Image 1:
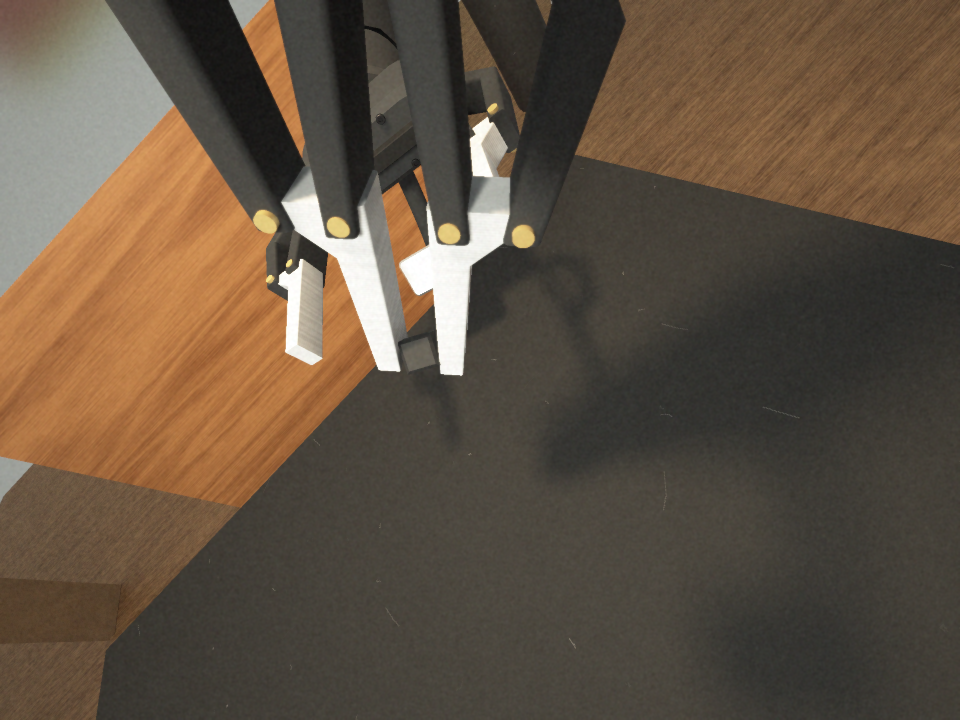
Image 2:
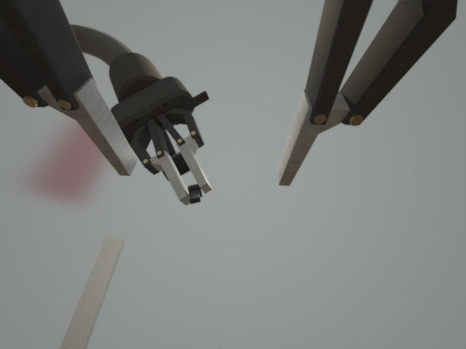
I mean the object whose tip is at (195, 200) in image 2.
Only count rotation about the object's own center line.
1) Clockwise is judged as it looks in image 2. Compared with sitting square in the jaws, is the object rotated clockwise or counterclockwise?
clockwise
